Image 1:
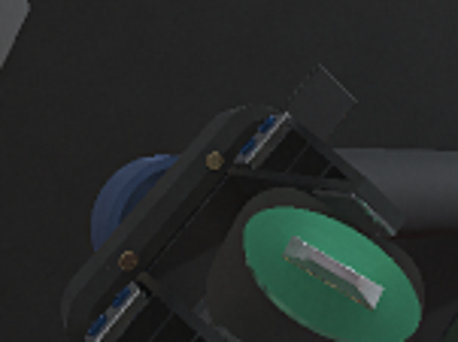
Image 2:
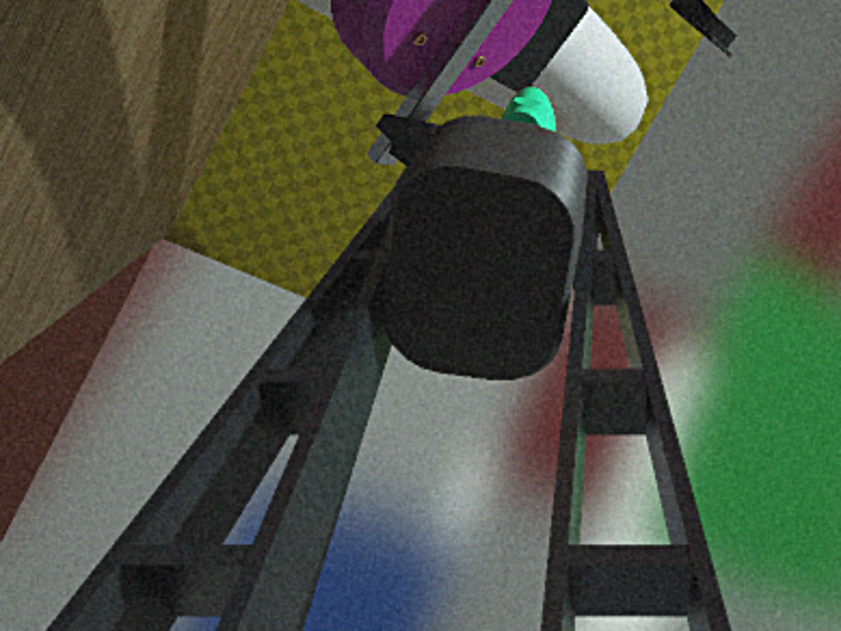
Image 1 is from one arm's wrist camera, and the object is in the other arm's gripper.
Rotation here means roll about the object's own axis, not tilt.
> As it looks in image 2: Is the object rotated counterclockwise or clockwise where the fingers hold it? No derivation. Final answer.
clockwise

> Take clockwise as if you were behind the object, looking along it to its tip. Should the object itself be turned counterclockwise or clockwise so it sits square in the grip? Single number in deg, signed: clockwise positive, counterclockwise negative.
-11
